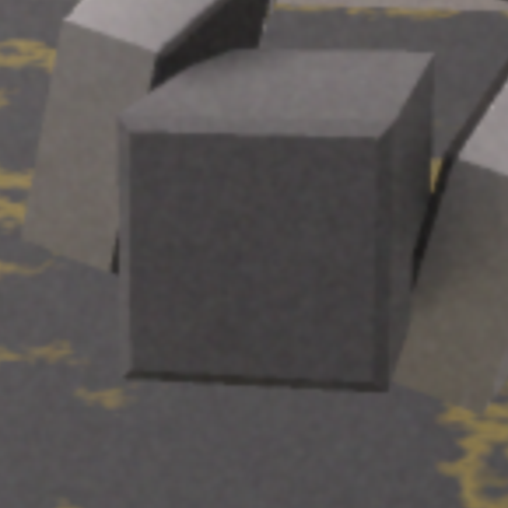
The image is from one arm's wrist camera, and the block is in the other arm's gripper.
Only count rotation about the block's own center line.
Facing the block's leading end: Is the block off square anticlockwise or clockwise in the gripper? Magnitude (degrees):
anticlockwise, 17°
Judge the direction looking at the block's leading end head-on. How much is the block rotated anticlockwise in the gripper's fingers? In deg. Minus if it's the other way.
+17
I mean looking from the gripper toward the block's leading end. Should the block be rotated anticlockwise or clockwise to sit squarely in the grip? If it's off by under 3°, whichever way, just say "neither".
anticlockwise
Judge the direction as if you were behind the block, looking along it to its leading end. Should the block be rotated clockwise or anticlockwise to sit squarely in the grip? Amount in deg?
anticlockwise, 17°
